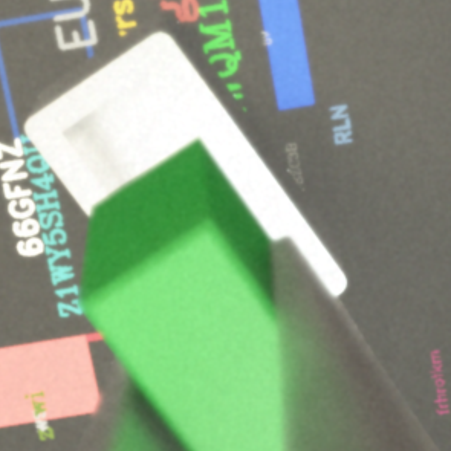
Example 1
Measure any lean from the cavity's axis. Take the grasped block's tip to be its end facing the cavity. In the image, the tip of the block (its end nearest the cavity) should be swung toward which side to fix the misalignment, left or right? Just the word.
right
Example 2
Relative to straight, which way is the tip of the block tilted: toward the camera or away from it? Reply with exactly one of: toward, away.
away
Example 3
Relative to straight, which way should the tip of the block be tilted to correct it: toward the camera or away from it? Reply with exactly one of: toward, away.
toward
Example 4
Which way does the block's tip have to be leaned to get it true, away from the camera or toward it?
Toward
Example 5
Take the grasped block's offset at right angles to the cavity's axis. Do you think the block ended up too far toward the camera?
Yes
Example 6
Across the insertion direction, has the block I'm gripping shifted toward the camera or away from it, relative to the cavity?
It has shifted toward the camera.
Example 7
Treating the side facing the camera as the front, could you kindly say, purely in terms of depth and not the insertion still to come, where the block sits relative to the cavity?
In front of it
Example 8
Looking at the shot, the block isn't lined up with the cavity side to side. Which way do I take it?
Left
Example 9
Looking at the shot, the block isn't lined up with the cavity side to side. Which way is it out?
Right
